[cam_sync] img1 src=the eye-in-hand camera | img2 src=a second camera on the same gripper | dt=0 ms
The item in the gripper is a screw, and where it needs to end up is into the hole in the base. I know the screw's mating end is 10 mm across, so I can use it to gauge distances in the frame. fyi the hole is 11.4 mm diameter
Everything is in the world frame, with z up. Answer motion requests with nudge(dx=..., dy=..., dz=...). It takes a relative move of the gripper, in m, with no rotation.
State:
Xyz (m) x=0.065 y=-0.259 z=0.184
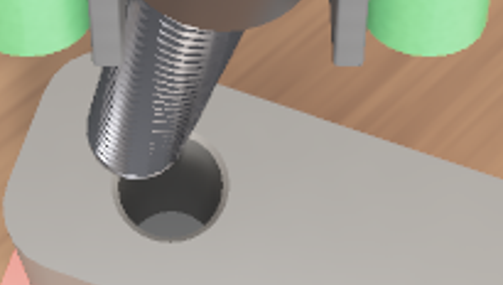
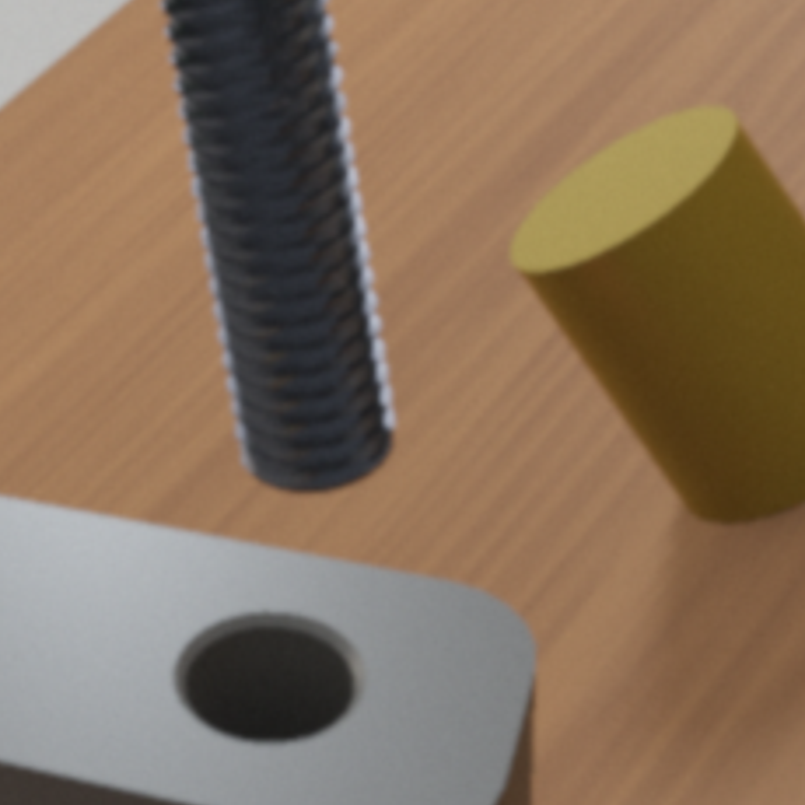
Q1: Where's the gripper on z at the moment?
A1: 0.184
